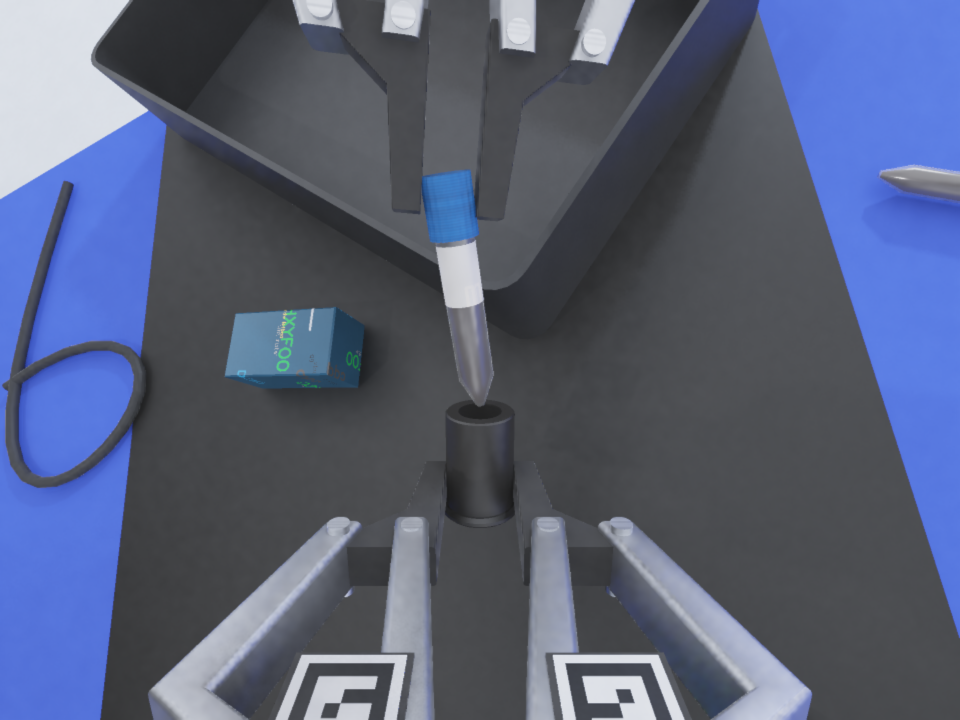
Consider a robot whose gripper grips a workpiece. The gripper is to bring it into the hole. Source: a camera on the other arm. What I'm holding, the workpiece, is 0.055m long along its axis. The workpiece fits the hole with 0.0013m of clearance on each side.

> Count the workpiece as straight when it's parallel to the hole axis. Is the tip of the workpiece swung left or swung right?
It's swung right.

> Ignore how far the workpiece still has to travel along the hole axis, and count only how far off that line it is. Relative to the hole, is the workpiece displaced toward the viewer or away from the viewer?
Toward the viewer

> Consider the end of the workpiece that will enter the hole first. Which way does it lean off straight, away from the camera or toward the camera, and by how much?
Away from the camera, 8°
